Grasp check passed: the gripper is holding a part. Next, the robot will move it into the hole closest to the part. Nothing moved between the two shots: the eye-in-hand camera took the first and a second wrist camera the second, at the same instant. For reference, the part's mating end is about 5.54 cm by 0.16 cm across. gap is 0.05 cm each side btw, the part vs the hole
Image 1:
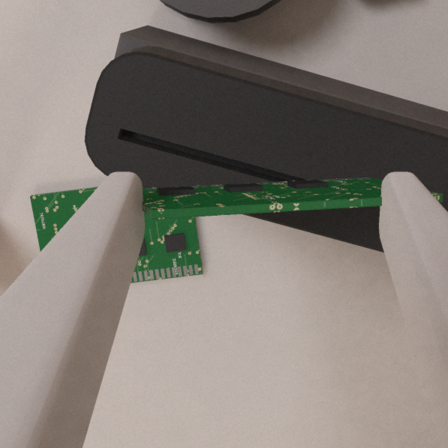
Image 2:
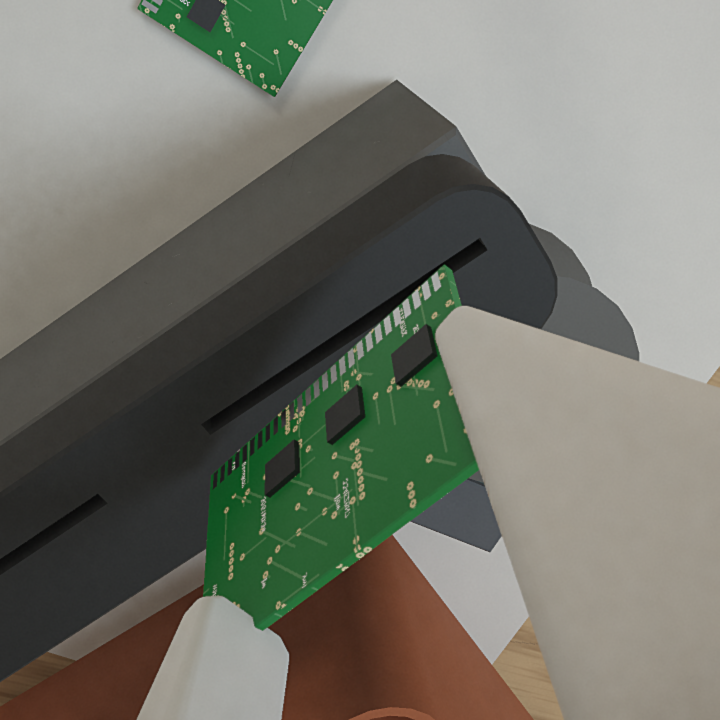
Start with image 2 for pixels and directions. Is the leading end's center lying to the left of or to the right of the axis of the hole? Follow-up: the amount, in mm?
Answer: left, 4.9 mm
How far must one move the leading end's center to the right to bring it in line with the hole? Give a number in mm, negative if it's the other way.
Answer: 4.9
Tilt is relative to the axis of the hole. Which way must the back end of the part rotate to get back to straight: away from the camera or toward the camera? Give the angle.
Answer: Toward the camera, 14°
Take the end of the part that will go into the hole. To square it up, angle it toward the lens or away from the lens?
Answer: Away from the lens
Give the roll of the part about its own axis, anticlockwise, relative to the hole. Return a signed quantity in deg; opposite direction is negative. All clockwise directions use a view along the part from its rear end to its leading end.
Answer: 16
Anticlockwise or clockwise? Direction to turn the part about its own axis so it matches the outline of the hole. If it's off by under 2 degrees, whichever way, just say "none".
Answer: clockwise
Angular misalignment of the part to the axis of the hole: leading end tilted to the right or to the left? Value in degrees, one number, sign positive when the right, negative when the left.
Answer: 7
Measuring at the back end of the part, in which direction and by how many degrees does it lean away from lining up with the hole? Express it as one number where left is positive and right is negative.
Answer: +7°
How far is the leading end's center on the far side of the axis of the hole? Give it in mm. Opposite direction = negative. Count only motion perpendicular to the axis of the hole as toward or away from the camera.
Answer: 0.7
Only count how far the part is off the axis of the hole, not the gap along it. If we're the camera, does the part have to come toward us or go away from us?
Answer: toward us
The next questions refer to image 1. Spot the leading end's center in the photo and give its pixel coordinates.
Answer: [253, 186]
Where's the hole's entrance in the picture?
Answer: [234, 165]
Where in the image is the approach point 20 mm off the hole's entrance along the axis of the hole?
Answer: [233, 185]
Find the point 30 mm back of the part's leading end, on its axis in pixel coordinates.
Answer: [294, 202]
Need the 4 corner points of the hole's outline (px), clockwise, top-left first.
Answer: [120, 128], [349, 191], [345, 201], [117, 138]
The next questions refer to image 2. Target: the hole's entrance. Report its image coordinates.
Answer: [341, 338]
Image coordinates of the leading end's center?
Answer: [321, 380]
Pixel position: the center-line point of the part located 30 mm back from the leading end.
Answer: [331, 534]
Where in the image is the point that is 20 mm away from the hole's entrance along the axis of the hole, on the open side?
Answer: [358, 393]
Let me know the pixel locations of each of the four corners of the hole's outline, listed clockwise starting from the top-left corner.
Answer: [200, 424], [480, 237], [487, 250], [210, 435]
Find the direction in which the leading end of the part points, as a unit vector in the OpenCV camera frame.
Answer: [-0.08, -0.64, 0.76]
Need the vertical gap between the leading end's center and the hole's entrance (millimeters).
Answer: 11.5 mm
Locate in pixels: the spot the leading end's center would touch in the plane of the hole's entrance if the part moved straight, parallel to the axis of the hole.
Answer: [314, 350]
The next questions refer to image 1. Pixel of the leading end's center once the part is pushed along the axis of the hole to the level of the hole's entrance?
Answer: [252, 175]
